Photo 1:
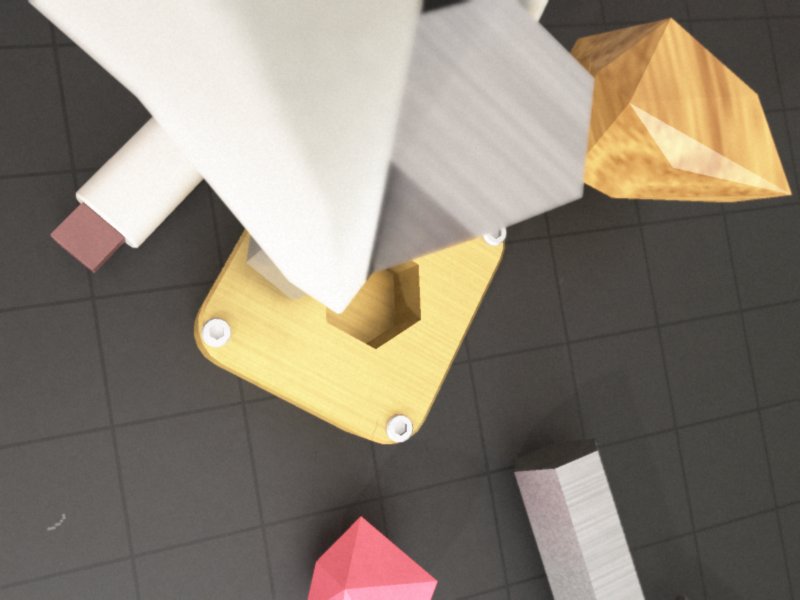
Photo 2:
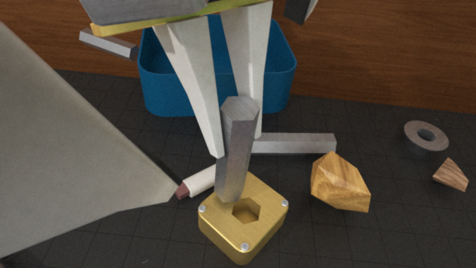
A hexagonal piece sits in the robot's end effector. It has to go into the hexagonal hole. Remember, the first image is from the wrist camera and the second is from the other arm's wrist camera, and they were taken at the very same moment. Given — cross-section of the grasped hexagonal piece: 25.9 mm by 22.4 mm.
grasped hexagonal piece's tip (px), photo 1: (301, 242)
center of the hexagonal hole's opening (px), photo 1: (373, 292)
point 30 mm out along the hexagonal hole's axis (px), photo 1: (413, 278)
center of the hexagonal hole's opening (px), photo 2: (246, 210)
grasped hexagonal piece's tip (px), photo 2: (228, 190)
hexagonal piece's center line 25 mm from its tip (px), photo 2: (231, 173)
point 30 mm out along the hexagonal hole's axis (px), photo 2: (250, 190)
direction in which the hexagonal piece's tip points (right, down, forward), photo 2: [-0.10, 0.68, 0.73]
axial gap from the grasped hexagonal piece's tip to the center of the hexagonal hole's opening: 7 mm
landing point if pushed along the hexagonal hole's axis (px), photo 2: (228, 195)
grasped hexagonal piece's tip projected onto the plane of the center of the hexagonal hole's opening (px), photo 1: (295, 247)
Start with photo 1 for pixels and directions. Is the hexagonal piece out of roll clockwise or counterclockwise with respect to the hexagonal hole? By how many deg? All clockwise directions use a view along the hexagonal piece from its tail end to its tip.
10 degrees clockwise
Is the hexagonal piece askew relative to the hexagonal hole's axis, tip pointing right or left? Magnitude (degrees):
2 degrees left
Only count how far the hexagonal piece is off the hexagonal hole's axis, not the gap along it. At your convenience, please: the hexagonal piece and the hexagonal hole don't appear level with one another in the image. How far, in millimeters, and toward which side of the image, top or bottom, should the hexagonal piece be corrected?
Toward the bottom, 10 mm
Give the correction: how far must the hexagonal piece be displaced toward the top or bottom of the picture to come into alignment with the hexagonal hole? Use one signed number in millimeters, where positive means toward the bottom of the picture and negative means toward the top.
+10 mm
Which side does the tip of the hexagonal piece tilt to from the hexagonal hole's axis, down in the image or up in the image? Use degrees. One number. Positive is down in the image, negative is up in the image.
-1
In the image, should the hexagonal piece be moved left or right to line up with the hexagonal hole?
Right
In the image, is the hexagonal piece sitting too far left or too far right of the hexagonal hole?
Left
